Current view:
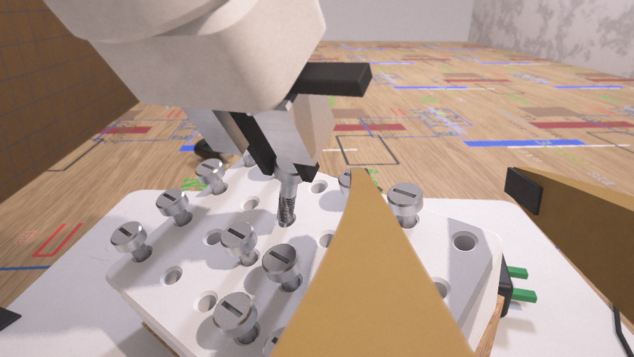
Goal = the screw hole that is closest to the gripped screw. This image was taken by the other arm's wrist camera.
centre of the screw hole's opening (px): (285, 219)
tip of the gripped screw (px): (284, 217)
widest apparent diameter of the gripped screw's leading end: 16 px
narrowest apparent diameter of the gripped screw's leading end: 13 px
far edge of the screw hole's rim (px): (283, 214)
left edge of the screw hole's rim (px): (277, 222)
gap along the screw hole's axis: 1.5 mm
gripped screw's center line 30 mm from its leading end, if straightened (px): (267, 171)
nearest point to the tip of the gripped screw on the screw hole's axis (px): (284, 217)
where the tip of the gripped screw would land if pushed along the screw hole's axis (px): (285, 219)
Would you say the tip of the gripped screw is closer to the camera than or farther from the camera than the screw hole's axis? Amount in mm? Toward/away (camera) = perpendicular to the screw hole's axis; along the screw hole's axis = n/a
0.0 mm
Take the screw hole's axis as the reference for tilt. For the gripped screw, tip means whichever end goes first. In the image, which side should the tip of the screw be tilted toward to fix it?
Right
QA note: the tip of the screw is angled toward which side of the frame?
Left
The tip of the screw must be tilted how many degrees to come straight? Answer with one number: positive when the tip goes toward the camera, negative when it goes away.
+15°
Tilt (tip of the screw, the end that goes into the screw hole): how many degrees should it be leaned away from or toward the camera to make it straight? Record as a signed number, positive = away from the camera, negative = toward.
-15°
